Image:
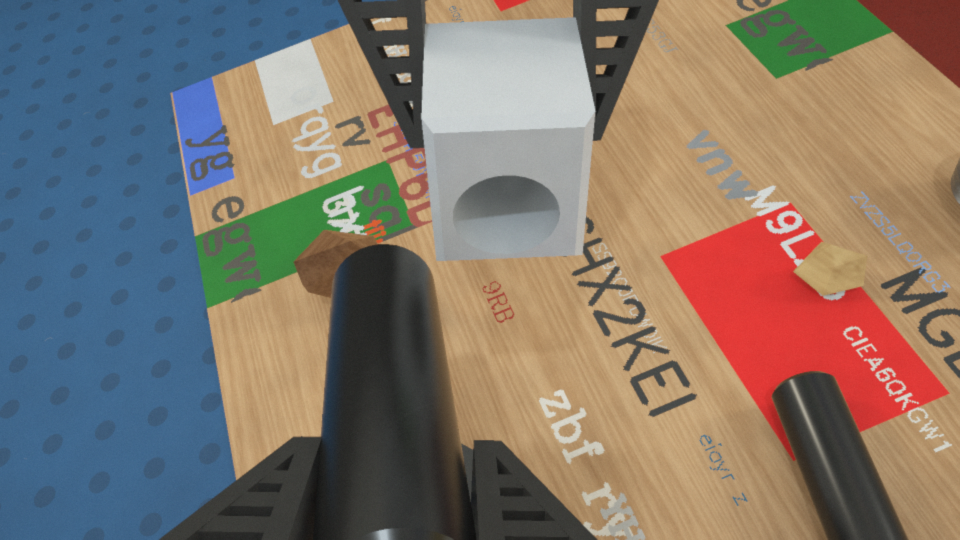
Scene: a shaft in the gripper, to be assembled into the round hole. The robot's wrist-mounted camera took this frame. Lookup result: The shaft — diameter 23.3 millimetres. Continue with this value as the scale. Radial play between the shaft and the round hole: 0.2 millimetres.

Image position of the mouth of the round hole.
(506, 216)
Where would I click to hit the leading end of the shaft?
(383, 286)
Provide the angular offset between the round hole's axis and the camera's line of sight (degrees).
43.3 degrees
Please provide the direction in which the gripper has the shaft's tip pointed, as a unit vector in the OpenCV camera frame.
[-0.13, -0.46, 0.88]
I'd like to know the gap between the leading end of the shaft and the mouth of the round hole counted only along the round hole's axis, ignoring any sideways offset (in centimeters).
0.60 cm
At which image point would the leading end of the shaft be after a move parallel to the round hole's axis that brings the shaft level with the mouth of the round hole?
(385, 266)
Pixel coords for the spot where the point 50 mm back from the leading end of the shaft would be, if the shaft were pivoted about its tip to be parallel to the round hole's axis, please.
(368, 485)
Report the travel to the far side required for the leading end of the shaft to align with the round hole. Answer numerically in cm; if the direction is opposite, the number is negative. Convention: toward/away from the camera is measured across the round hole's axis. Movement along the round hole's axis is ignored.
-1.65
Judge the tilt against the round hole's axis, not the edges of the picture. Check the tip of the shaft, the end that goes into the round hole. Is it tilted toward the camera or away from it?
Away from it
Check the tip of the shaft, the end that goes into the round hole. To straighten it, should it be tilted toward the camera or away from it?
Toward the camera
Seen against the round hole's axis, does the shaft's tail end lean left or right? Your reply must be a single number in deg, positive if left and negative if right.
-5.2
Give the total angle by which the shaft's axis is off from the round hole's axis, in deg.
20.4 degrees
